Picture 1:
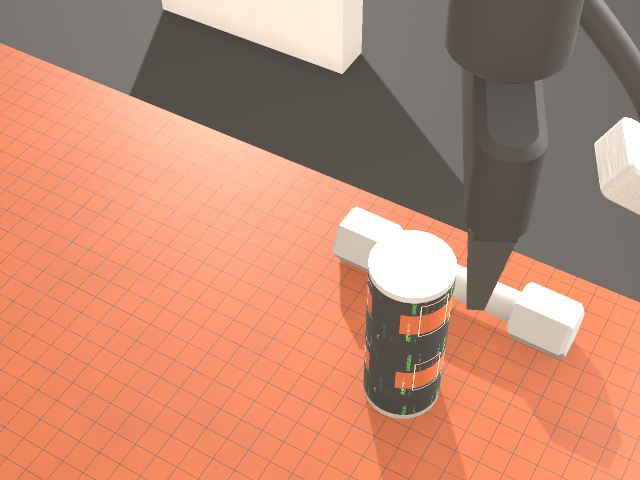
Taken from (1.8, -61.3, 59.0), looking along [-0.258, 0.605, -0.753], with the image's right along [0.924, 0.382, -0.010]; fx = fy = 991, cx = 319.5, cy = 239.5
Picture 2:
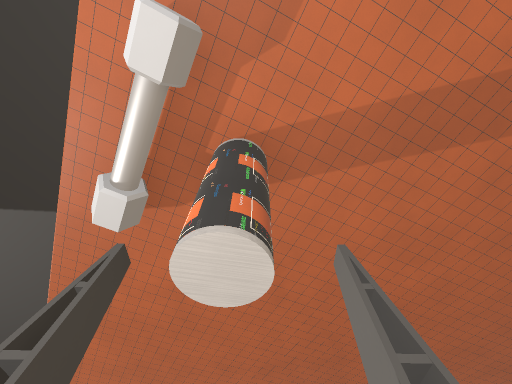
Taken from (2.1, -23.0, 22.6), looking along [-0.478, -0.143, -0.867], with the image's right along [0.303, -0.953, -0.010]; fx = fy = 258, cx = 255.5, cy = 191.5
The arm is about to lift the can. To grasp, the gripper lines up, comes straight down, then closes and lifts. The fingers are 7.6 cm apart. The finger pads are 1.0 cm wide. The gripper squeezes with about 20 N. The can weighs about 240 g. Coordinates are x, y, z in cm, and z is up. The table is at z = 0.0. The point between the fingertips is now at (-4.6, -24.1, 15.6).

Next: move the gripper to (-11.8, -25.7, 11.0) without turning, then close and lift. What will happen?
The fingers miss it, and close on air.

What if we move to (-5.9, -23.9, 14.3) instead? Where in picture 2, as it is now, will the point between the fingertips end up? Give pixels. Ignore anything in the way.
(221, 254)

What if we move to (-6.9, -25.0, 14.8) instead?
(239, 283)

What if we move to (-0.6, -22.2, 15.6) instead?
(204, 138)

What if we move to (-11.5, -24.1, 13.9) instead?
(201, 321)
